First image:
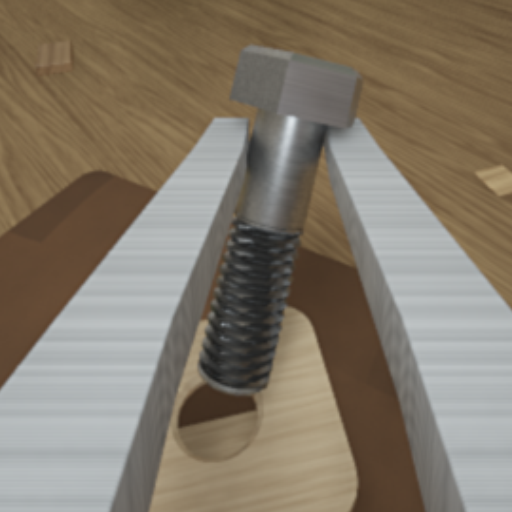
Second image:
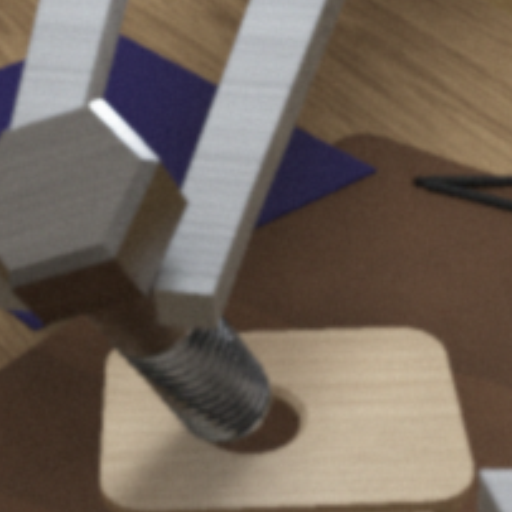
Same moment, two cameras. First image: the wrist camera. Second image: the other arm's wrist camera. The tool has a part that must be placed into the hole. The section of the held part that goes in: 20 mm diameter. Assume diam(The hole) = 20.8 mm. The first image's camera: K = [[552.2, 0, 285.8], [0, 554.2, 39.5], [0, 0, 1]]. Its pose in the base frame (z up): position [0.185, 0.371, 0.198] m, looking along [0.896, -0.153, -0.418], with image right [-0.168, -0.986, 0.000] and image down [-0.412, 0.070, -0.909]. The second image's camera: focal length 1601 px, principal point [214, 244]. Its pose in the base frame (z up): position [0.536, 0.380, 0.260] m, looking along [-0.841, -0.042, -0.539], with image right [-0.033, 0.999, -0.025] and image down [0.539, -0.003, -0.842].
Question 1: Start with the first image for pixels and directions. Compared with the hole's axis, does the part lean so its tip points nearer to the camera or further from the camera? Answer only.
Nearer
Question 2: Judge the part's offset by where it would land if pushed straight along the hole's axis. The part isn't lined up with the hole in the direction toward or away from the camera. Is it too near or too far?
Too far
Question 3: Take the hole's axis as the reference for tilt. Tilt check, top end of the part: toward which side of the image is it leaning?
Right
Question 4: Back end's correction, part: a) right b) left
b
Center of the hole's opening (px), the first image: [217, 411]
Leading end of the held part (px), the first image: [232, 374]
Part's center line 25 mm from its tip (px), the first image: [255, 278]
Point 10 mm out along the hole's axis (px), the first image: [215, 386]
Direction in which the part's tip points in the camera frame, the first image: [-0.23, 0.97, -0.07]
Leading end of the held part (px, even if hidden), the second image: [227, 400]
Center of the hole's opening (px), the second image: [250, 416]
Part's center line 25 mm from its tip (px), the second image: [183, 347]
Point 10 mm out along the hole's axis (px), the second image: [249, 378]
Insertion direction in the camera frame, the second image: [0.03, 0.84, 0.54]
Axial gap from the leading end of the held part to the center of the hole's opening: 7 mm
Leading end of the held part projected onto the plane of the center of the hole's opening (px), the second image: [228, 429]
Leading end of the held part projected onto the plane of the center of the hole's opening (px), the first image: [233, 392]
